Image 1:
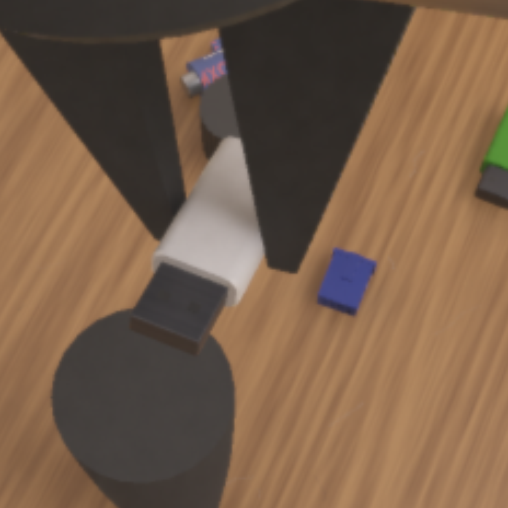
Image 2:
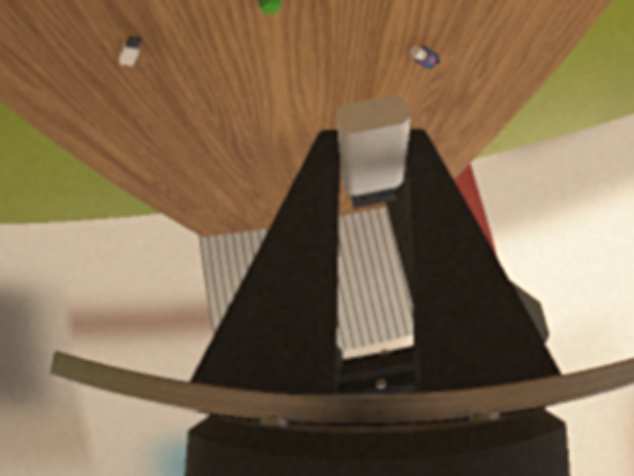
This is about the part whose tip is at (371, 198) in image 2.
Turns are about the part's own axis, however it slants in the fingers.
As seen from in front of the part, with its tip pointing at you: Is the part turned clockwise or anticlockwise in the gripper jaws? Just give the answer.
clockwise
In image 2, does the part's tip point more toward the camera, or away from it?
away
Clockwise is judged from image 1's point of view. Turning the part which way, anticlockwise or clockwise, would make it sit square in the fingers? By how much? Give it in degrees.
12.3° anticlockwise
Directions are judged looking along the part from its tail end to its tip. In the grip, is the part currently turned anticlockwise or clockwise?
anticlockwise
